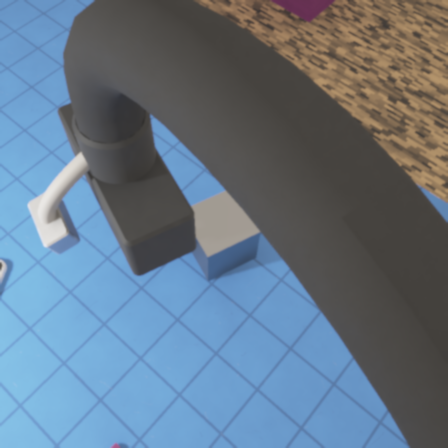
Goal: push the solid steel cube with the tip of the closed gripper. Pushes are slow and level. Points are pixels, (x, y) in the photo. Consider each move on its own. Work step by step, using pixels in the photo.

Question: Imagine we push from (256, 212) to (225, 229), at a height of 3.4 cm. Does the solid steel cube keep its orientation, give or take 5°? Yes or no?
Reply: Center of mass: (219, 235)
Looking along the push, its line passes 0.1 cm right of the center of mass.
That leaves almost no lever to turn it.
Answer: Yes

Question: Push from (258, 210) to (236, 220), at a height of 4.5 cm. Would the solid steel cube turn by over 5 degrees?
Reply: Center of mass: (219, 235)
The line of the push goes through the center of mass.
That leaves almost no lever to turn it.
Answer: No.

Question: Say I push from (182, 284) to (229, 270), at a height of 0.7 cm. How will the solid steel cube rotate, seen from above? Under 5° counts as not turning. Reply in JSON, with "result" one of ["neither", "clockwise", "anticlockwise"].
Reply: Center of mass: (219, 235)
Looking along the push, its line passes 3.3 cm right of the center of mass.
Pushing on the right turns it counterclockwise.
Answer: {"result": "anticlockwise"}
